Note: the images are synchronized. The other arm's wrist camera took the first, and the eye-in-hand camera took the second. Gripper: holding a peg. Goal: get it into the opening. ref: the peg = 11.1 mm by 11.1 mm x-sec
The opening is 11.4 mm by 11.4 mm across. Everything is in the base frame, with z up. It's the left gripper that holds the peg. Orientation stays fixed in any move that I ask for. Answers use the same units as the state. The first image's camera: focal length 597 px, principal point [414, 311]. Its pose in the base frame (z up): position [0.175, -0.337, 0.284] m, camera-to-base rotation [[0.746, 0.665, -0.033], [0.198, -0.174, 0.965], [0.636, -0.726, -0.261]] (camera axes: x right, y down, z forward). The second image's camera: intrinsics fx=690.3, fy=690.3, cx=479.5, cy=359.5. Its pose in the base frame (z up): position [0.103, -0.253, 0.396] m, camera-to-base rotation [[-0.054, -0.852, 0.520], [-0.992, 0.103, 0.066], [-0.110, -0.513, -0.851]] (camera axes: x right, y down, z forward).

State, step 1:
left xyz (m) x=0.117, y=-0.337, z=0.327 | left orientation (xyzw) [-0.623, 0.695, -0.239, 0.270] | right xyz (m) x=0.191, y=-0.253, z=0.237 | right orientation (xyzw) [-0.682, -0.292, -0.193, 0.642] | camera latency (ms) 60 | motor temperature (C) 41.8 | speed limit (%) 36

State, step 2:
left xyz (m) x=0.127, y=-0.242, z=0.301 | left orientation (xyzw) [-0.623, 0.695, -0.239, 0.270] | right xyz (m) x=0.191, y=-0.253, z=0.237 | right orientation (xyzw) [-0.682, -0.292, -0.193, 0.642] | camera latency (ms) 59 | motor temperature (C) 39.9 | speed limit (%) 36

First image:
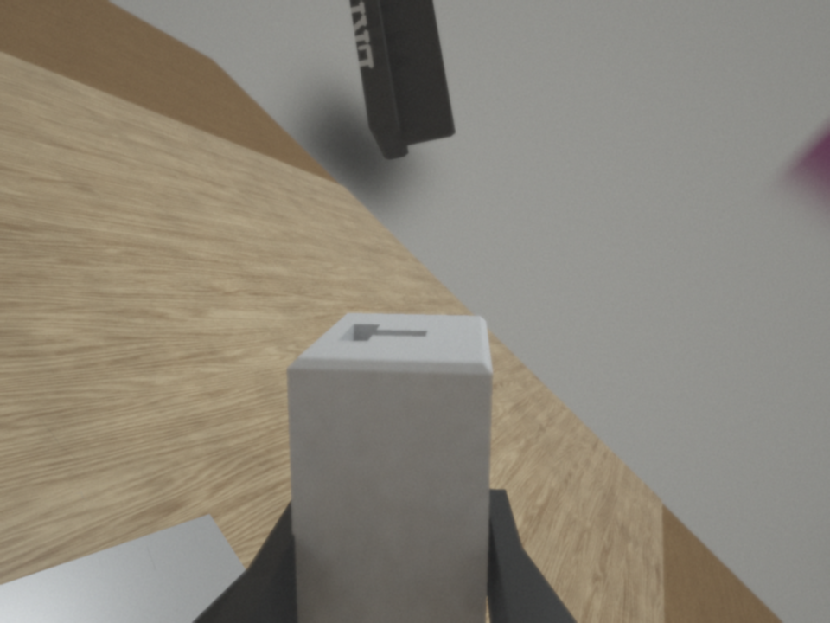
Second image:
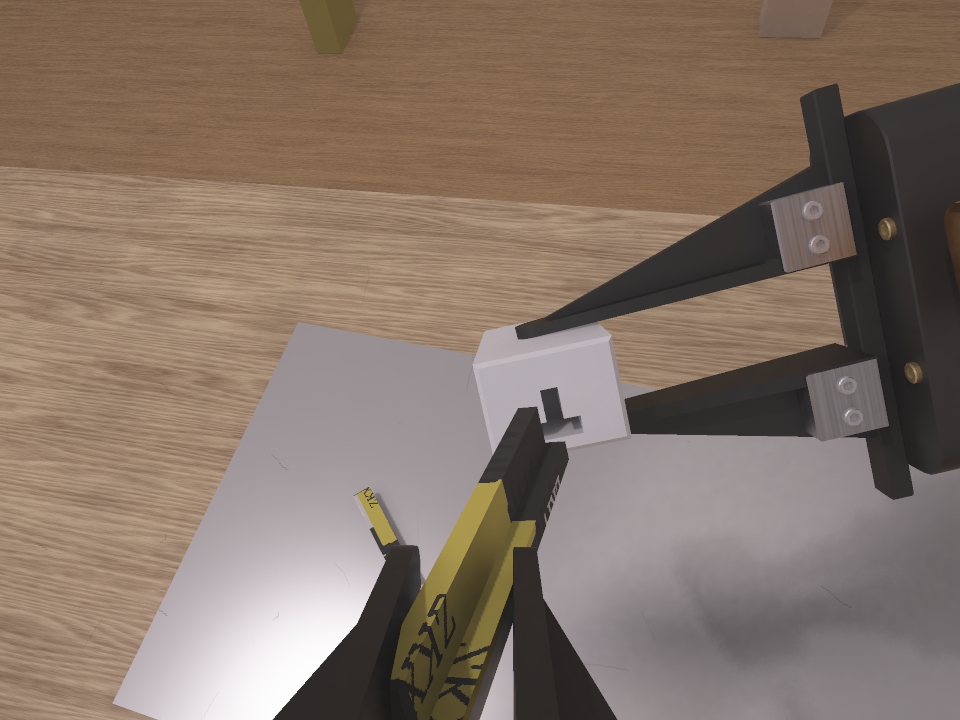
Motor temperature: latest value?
39.9 C

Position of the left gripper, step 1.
x=0.117, y=-0.337, z=0.327

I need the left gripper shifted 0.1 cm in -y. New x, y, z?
x=0.127, y=-0.243, z=0.301

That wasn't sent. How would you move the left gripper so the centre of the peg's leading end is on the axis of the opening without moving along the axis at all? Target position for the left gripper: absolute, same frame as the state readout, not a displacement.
x=0.124, y=-0.247, z=0.299
